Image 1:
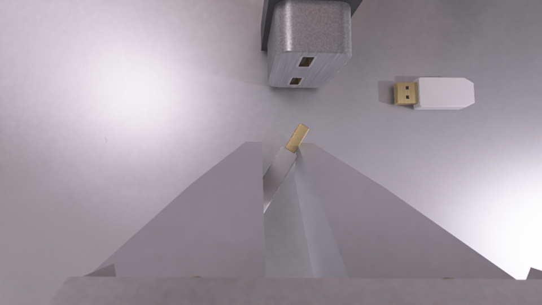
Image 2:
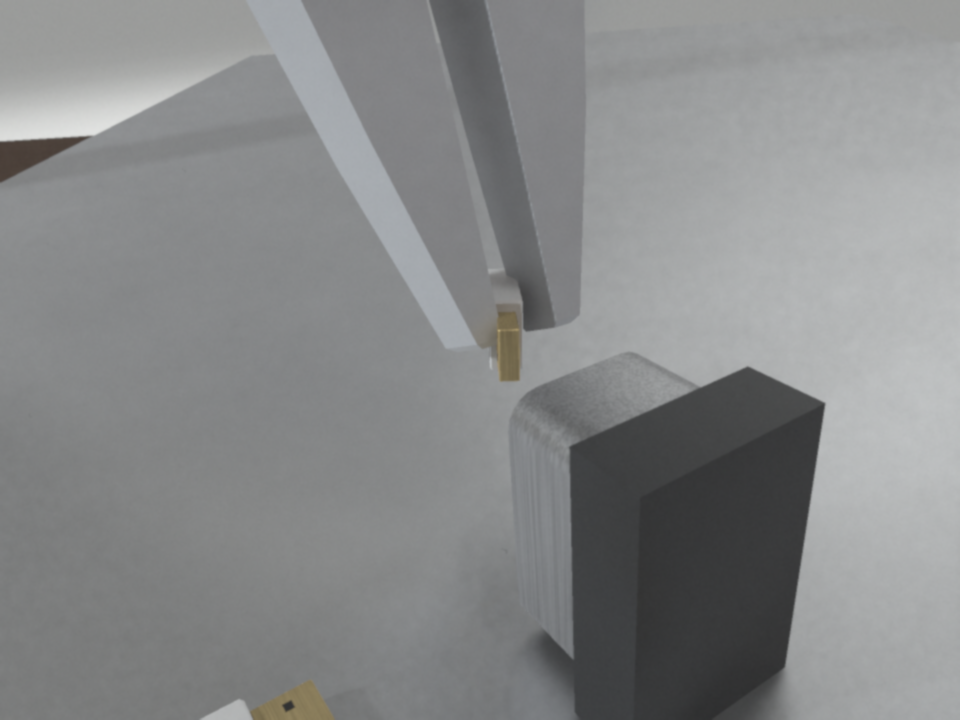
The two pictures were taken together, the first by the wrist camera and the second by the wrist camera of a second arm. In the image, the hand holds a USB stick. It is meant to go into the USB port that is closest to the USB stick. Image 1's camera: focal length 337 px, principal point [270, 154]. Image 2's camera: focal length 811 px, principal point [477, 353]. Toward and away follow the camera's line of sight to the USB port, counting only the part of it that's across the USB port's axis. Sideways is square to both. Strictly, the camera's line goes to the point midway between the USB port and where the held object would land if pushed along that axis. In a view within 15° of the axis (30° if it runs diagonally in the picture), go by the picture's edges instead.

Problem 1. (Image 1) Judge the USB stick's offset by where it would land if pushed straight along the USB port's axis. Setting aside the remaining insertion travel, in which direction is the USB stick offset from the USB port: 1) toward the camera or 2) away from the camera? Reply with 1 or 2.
1
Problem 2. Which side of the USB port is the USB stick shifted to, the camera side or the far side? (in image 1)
The camera side, 1 mm.
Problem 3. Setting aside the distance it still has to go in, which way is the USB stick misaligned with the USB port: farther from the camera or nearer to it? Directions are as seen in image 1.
Nearer
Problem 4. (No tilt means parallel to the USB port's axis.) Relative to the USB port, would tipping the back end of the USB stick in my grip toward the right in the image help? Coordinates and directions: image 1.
Yes
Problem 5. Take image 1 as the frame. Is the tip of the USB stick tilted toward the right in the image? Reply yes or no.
yes
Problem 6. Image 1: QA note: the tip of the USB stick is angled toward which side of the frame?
Right
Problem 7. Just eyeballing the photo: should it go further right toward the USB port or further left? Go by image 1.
It should go further right.
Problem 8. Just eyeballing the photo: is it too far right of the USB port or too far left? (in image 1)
It's too far left.
